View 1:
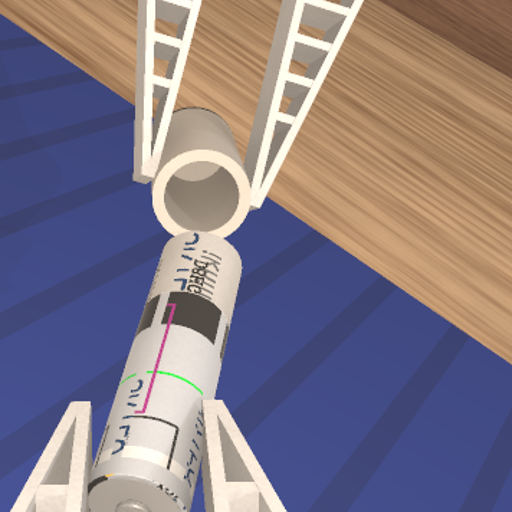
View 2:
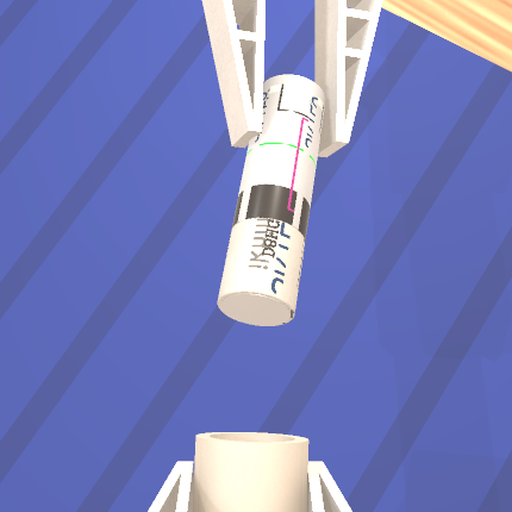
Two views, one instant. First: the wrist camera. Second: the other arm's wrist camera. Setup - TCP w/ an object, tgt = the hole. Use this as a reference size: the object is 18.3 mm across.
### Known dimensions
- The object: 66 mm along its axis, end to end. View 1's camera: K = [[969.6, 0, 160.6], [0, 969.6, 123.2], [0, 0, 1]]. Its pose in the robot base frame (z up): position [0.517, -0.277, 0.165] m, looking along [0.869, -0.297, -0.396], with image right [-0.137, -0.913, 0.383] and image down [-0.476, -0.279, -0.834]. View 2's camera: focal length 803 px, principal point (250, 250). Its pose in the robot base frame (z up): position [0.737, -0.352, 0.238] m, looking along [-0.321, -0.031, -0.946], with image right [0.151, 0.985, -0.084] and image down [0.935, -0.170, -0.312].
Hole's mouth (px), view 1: (201, 197)
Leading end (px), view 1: (201, 261)
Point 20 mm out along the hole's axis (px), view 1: (206, 225)
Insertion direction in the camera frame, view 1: [-0.02, -0.25, 0.97]
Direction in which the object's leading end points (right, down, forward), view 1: [0.21, -0.54, 0.82]
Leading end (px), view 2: (255, 310)
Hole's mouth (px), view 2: (252, 437)
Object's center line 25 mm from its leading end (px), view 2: (271, 220)
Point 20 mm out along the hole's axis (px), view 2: (255, 346)
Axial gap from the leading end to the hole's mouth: 28.4 mm
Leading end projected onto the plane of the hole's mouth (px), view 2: (251, 434)
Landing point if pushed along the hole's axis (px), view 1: (195, 217)

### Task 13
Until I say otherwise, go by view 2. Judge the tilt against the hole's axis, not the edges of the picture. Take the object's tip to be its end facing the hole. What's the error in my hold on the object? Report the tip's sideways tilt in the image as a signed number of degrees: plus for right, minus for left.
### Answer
-7.0°

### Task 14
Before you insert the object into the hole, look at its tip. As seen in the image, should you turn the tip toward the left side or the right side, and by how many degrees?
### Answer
The right side, 7.0 degrees

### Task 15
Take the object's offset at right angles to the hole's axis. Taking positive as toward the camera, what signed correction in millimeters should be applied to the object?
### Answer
+5.8 mm

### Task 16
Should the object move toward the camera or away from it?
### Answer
toward

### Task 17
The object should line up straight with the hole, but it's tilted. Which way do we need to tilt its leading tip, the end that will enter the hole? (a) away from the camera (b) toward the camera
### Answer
a

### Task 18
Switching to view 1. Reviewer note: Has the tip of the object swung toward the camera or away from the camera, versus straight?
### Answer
The tip has swung 16.2° toward the camera.

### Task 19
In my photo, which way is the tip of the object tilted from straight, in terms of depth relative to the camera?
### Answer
Toward the camera

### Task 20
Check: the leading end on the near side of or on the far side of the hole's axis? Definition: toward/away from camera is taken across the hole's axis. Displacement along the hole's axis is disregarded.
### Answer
Far side

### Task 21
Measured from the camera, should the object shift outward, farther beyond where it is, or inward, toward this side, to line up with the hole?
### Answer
Inward
